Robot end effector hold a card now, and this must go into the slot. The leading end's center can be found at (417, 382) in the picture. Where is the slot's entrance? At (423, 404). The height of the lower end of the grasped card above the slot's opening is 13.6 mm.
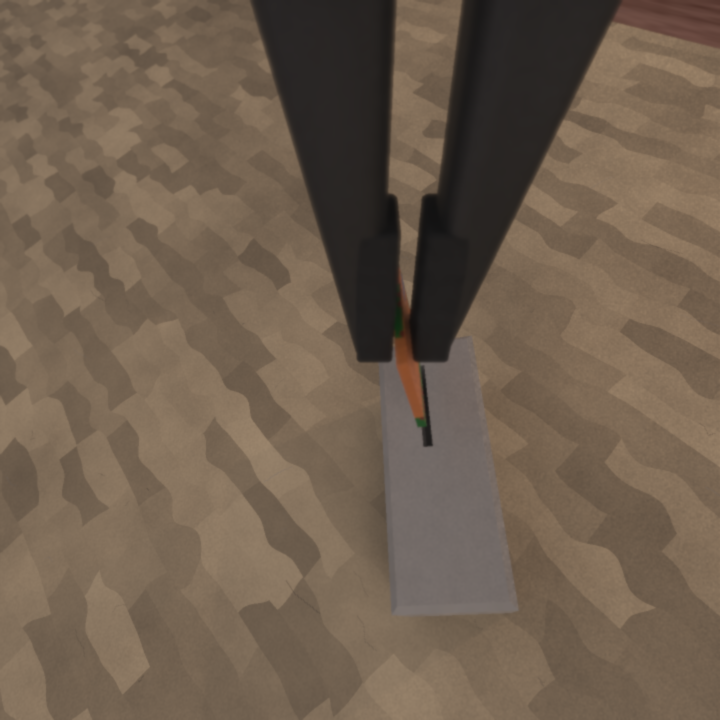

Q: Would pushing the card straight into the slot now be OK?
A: Yes. It's lined up and straight, so push it straight in.
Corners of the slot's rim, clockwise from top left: (415, 366), (424, 364), (433, 446), (423, 447)
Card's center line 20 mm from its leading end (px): (406, 341)
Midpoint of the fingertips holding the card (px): (400, 340)
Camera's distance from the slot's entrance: 13.1 cm
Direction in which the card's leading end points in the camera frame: [0.22, 0.48, 0.85]
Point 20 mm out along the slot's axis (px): (414, 371)
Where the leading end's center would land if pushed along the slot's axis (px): (423, 403)
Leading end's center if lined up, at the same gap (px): (417, 382)
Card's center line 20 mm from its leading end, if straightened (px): (406, 341)
